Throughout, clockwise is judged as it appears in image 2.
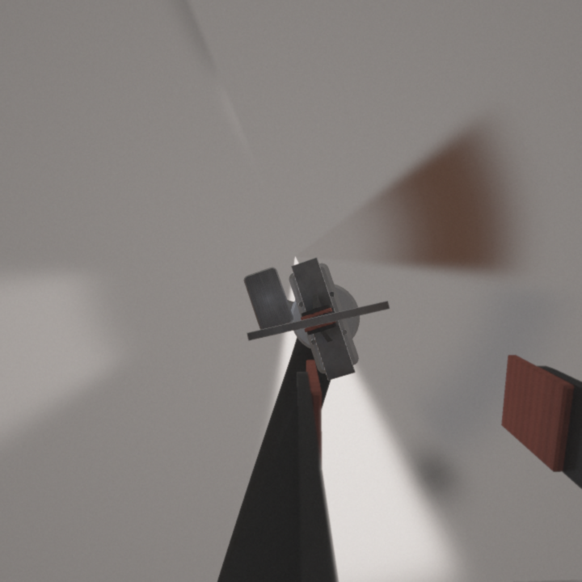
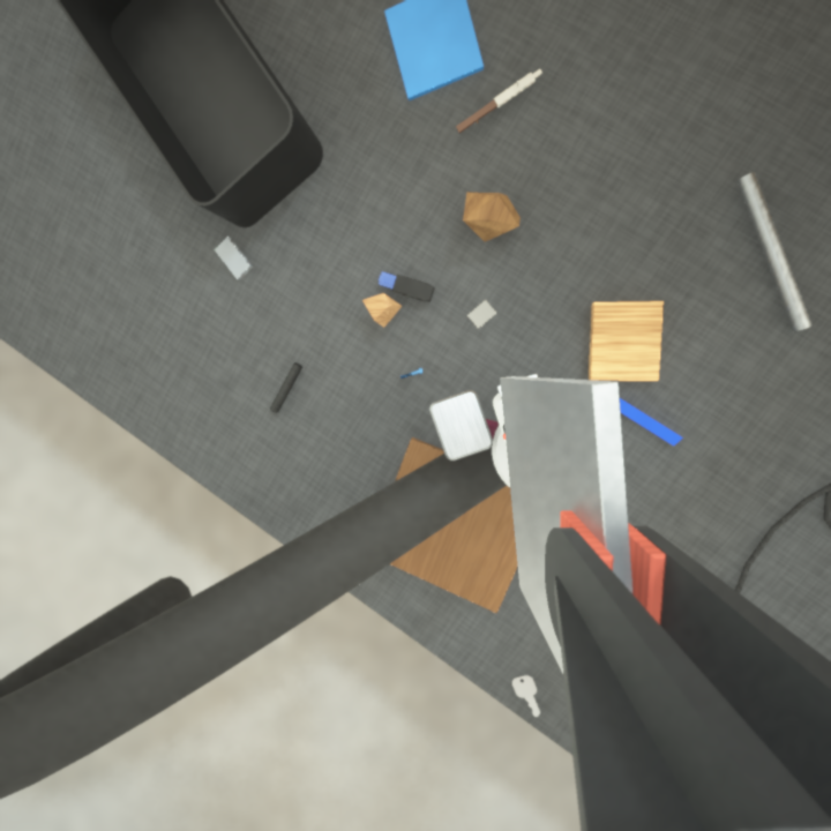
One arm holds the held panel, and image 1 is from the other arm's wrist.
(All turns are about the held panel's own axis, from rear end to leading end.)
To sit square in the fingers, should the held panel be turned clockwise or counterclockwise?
Clockwise
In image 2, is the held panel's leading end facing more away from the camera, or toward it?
Away
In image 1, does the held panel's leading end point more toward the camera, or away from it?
Toward
